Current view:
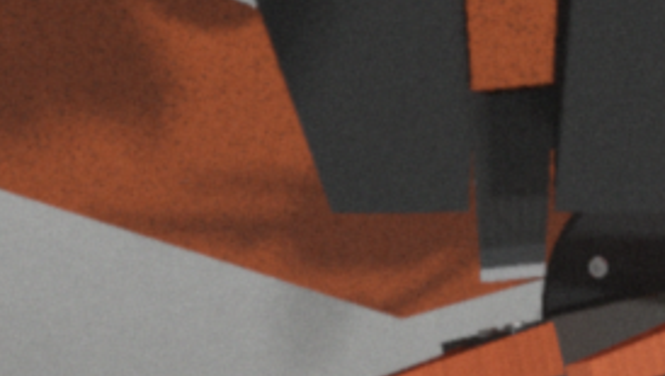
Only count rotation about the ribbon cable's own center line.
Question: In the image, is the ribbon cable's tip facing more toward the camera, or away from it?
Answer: away

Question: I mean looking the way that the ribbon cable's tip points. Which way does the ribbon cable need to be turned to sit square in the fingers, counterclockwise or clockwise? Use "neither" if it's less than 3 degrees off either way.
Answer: clockwise

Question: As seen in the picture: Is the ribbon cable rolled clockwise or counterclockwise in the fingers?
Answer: counterclockwise

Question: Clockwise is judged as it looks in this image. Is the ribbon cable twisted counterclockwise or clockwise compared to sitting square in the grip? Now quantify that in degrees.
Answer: counterclockwise, 6 degrees
